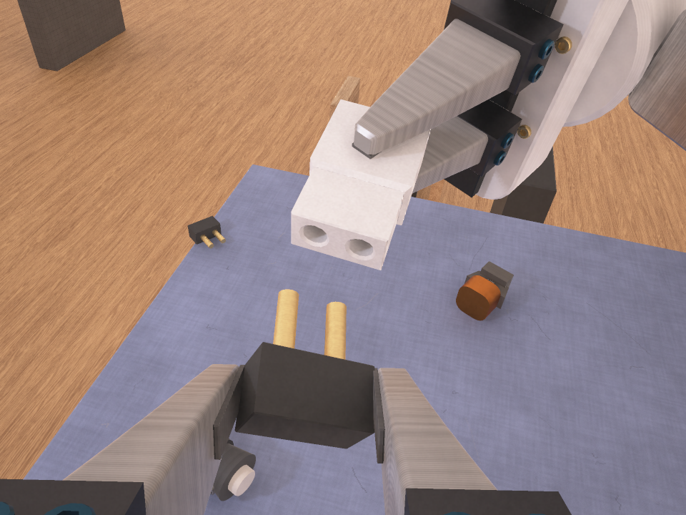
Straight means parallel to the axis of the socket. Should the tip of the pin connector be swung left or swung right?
It should be swung right.
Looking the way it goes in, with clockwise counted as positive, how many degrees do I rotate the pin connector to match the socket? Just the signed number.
-20.7
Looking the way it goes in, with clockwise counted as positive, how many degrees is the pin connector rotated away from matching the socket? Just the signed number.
+20.7
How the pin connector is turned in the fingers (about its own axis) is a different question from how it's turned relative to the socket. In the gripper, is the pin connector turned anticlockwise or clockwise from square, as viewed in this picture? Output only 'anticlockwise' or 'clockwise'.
clockwise
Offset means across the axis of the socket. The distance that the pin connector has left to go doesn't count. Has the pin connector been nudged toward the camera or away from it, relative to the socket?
Away from it
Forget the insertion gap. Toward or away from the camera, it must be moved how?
Toward the camera
